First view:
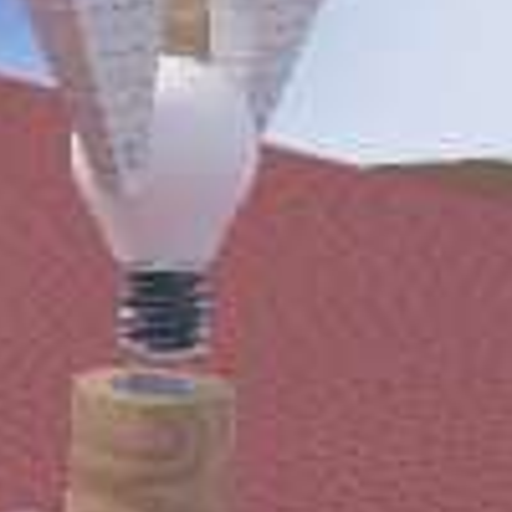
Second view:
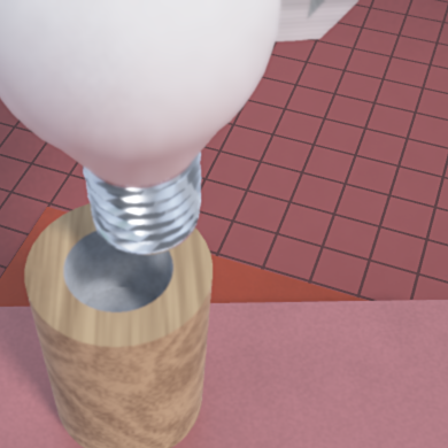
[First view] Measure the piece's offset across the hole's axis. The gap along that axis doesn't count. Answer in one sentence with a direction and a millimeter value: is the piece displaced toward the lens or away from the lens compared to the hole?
It is displaced 5.3 mm toward the lens.

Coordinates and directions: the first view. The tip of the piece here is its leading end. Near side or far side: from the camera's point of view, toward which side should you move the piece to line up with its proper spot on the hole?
Far side

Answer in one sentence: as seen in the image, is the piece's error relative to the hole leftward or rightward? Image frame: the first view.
Its error is rightward.

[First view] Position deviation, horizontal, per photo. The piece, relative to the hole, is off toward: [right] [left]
Right

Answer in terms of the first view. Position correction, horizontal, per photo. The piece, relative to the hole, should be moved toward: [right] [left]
Left

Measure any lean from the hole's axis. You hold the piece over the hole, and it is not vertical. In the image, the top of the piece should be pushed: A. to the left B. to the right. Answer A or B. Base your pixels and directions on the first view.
B

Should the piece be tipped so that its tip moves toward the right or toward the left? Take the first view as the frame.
Its tip should move toward the left.

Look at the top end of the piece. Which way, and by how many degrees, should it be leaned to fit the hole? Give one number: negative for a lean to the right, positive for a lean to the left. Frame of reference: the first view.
-3°

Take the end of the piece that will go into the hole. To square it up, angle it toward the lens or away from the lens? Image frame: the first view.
Away from the lens

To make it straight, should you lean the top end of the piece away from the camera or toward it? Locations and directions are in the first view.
toward
